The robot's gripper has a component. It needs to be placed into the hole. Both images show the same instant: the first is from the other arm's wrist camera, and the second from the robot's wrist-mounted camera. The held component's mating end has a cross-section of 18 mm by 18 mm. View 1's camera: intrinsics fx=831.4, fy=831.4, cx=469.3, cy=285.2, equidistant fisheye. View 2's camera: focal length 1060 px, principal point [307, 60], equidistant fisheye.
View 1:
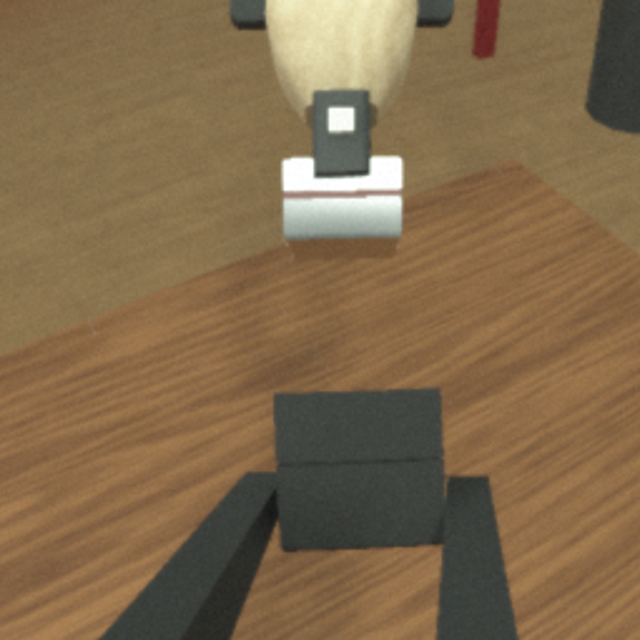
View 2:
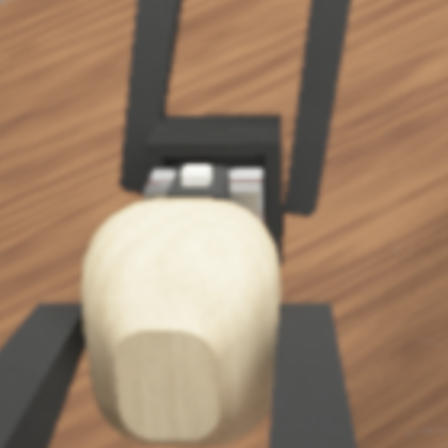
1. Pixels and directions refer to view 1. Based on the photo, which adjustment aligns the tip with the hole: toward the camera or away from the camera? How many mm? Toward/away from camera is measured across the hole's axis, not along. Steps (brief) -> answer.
View 1: tip at [343, 249], hole at [356, 393]
View 2: tip at [210, 220], hole at [214, 207]
Let g be the gap along the axis, d the offset away from view 1's camera, and s the offset to the right in view 1
s ≈ -1.5 mm
In view 1 it looks 23.2 mm out along the axis: 1.0 g - 0.03 d = 23.2
In view 2 it looks 2.3 mm out along the axis: 0.33 g + 0.91 d + 0.27 s = 2.3
Solving: g = 23.0 mm, d = -5.4 mm
=> Away, 5.4 mm
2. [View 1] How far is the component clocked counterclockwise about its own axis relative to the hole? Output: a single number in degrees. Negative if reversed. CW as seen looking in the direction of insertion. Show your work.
Across its tip, its midline runs from [290, 250] to [396, 248]
Matched to the hole, that would run from [290, 250] to [396, 248]
So it's rolled about 0°
=> 0
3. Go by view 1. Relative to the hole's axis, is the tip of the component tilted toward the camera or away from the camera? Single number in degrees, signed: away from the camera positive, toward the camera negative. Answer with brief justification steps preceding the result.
Tip at [343, 249]
30 mm back along its center line: [341, 77]
If it were straight, that would be at [341, 77]
The difference has a component of 0.0 px away from the camera
At about 2.3 px/mm, that's 0.0 / 2.3 = 0.0 mm
Its rear end leans asin(0.0 / 30) = 0° that way
=> 0
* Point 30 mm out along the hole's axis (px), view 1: [351, 215]
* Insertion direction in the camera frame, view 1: [0.05, 0.99, -0.15]
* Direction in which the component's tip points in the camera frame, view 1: [0.05, 0.99, -0.15]
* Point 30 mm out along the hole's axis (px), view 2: [199, 265]
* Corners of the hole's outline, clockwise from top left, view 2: [163, 160], [261, 159], [264, 252], [169, 252]
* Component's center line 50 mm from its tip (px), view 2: [176, 351]
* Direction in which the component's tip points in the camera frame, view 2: [0.00, -0.19, 0.98]
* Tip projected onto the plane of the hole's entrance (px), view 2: [220, 179]
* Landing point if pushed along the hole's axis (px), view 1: [347, 392]
